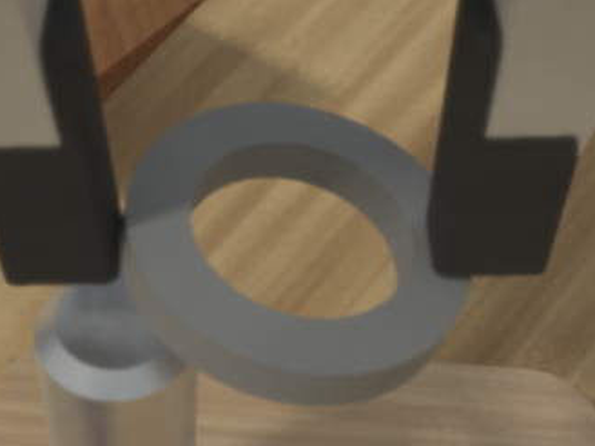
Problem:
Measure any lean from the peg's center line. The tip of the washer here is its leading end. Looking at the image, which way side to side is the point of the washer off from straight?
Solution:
Left

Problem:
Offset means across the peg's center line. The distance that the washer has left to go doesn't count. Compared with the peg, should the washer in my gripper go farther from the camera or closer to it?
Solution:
It should go closer to the camera.

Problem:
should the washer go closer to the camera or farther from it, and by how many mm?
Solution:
closer to the camera, 1.6 mm

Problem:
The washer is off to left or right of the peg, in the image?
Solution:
Right
